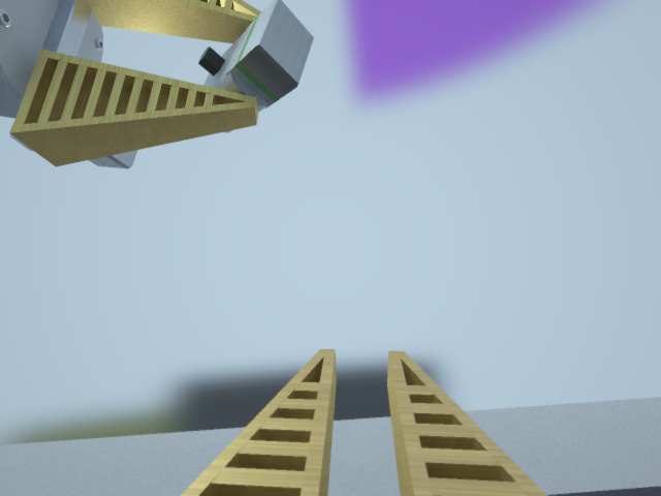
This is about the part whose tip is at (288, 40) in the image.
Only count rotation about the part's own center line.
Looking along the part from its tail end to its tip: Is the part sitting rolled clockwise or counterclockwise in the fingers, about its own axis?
Counterclockwise
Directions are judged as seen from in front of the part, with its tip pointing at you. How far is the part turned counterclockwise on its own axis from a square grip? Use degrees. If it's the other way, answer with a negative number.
-10
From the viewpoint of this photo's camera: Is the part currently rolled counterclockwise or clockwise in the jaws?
Clockwise
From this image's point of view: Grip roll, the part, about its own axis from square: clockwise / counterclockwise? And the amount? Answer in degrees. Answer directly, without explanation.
Clockwise, 10°
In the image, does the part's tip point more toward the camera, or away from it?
Toward
